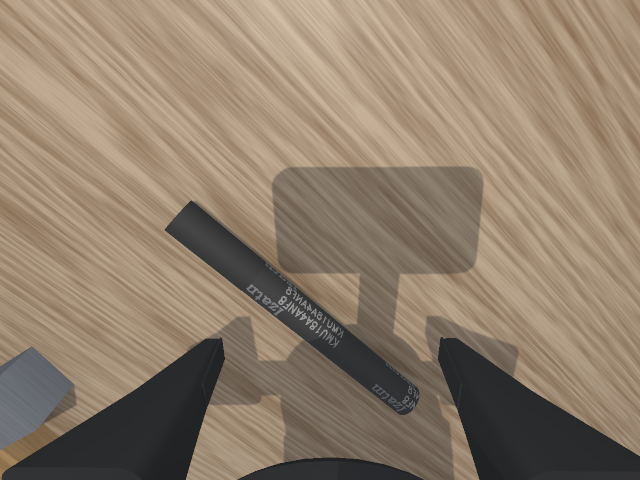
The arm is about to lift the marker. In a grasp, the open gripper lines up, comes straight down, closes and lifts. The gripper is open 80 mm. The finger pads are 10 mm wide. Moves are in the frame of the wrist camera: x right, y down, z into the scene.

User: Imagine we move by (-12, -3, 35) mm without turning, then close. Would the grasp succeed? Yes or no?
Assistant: Yes
